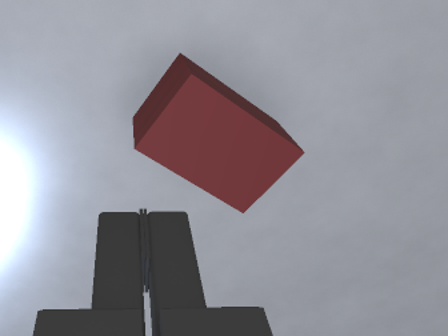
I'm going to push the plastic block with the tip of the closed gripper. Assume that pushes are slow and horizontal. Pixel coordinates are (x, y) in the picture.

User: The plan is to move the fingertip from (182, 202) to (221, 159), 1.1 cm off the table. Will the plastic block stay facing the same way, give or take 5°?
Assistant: No.
